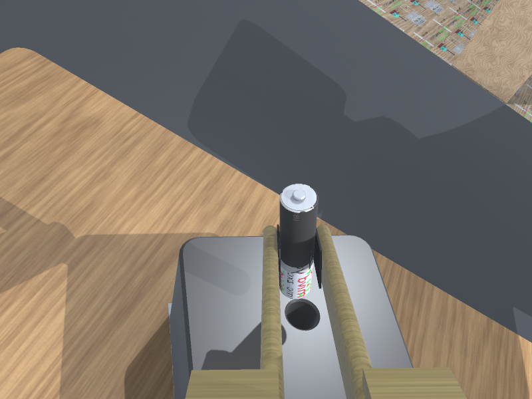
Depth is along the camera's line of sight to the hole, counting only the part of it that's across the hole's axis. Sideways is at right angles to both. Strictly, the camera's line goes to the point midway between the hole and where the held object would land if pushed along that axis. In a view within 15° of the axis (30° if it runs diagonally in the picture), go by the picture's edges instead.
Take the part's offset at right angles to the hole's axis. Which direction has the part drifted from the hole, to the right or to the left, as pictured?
It has drifted to the left.
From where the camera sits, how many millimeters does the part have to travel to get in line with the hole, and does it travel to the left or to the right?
6.2 mm, to the right
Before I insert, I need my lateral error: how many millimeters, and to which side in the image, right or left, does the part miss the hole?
6.2 mm, left
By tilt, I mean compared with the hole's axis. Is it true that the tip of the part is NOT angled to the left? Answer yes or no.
yes
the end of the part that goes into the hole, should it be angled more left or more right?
left
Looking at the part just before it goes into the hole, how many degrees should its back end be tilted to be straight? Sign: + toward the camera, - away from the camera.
-5°
